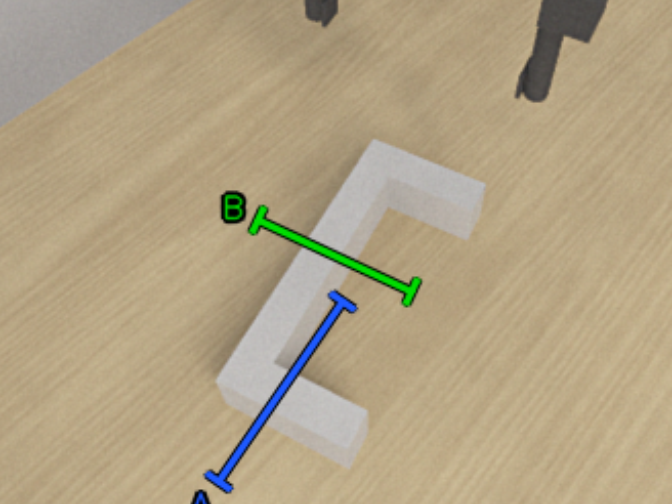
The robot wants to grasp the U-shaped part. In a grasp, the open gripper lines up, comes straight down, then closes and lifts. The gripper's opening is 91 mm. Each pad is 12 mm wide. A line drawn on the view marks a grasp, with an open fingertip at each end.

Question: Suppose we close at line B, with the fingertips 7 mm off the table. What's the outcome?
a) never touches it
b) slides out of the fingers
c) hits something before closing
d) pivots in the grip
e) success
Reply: e
